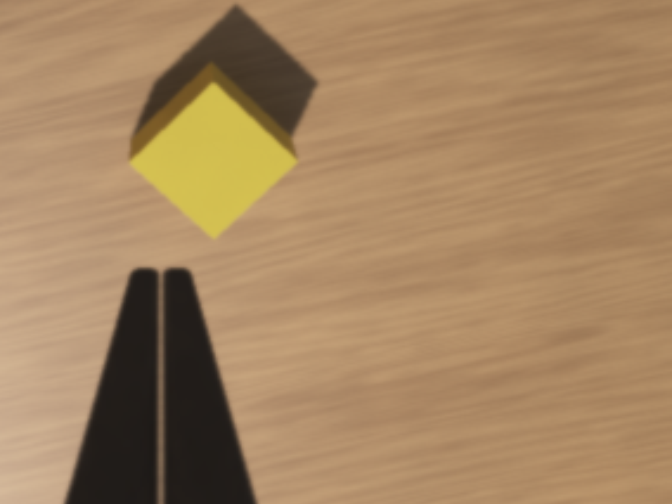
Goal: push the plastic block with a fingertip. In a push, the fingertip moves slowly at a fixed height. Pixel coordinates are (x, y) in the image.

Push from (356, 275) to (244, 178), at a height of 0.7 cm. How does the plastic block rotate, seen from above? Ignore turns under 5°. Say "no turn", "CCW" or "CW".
no turn
